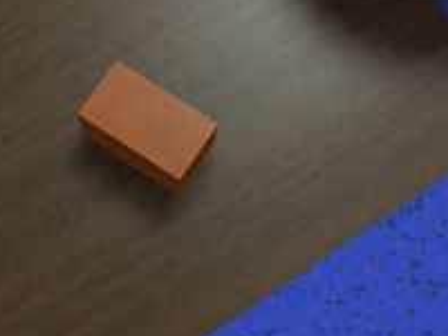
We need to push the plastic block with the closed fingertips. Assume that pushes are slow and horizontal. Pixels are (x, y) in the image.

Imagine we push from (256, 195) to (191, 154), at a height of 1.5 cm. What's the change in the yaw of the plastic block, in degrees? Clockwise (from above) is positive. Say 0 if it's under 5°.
0
